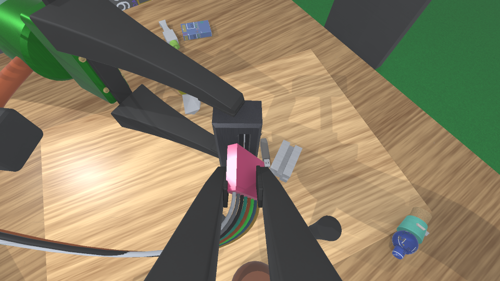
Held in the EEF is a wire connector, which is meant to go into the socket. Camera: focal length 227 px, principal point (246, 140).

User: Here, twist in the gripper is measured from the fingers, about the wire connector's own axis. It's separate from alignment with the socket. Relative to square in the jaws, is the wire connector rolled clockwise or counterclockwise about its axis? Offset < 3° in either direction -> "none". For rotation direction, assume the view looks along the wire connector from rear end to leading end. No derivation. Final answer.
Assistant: Counterclockwise
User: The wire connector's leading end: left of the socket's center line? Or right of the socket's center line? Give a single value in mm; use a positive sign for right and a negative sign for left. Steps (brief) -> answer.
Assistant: Leading end at (247, 154), socket at (244, 148)
Gap along the axis ≈ 3.6 mm
Pushed straight in, it lands at (247, 149)
Its miss has a component of 3.2 px right
Scale that way ≈ 1.52 px/mm
Offset = 3.2 / 1.52 = 2.1 mm
Answer: 2.1
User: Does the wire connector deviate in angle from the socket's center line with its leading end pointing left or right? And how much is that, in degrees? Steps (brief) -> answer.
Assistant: Leading end at (247, 154)
20 mm back along its center line: (247, 184)
If it were straight, that would be at (247, 184)
The difference has a component of 0.3 px left
At about 1.64 px/mm, that's 0.3 / 1.64 = 0.2 mm
Its rear end leans asin(0.2 / 20) = 1° that way, so its leading end points right
Answer: Right, 1°
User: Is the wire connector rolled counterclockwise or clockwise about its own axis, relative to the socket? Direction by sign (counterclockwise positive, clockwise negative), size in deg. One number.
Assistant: 31
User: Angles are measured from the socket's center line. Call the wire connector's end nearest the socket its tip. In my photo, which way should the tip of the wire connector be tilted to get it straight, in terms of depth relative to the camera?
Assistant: Away from the camera
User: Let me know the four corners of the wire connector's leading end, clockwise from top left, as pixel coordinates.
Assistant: (227, 145), (237, 142), (264, 162), (255, 163)
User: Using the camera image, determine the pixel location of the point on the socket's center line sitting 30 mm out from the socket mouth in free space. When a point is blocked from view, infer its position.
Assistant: (244, 193)
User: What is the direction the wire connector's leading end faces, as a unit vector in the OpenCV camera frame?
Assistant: [0.00, -0.90, 0.43]
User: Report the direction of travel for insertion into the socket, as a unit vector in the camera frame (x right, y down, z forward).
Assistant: [0.00, -0.87, 0.49]
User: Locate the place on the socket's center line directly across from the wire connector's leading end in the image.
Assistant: (244, 153)
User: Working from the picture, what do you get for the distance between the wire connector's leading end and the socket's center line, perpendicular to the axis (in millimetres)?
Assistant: 2.4 mm
